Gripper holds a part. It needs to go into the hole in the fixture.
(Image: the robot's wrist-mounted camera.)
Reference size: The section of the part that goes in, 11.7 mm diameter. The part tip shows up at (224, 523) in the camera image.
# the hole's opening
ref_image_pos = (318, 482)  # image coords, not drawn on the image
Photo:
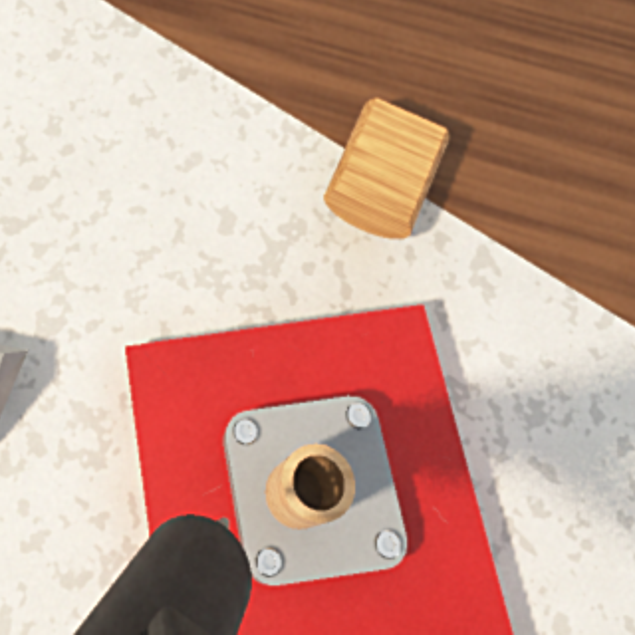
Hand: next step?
Tilt the part's rear end 13° right and 16° up in the image, pivoting on its tip. Shift the part 24.3 mm right and 9.5 mm up in the image. Then guide it straight in.
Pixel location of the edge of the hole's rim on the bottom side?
(321, 511)
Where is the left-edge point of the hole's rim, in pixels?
(292, 482)
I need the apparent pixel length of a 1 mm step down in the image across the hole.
4.6
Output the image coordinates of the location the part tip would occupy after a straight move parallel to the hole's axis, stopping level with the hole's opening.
(216, 527)
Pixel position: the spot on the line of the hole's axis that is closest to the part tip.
(336, 473)
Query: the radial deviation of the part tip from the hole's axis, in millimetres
26.1 mm
